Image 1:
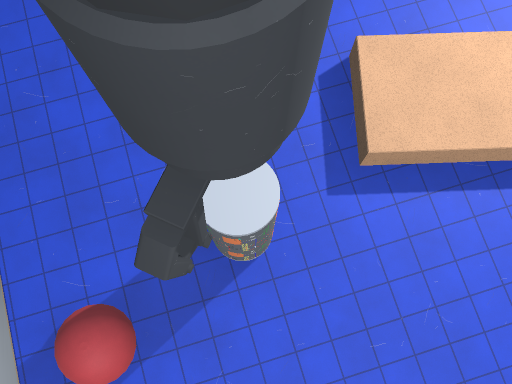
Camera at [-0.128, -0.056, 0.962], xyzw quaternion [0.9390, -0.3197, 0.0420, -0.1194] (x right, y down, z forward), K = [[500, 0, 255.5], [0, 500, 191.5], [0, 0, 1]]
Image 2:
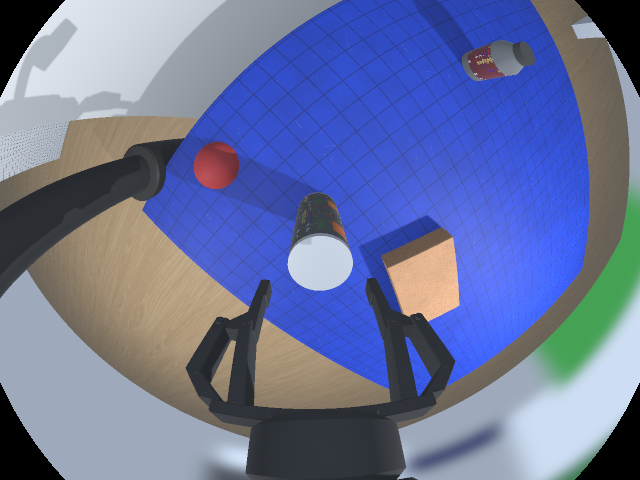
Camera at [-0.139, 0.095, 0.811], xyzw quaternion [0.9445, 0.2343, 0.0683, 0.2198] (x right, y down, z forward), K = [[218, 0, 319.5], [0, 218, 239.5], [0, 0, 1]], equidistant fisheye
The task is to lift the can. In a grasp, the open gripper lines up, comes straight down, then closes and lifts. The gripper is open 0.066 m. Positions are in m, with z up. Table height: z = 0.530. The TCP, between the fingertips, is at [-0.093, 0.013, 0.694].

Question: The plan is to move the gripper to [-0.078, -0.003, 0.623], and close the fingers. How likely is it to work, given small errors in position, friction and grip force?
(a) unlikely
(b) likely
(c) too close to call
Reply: c
